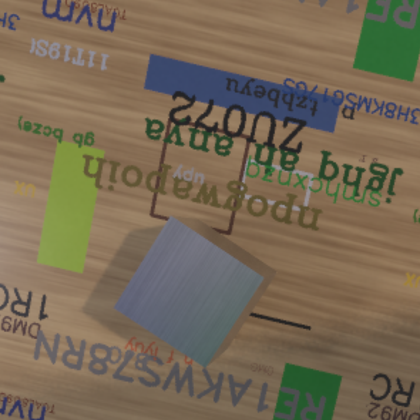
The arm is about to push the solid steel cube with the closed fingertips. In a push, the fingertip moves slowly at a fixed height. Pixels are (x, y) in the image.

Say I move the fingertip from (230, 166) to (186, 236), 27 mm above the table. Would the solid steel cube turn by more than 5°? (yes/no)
yes
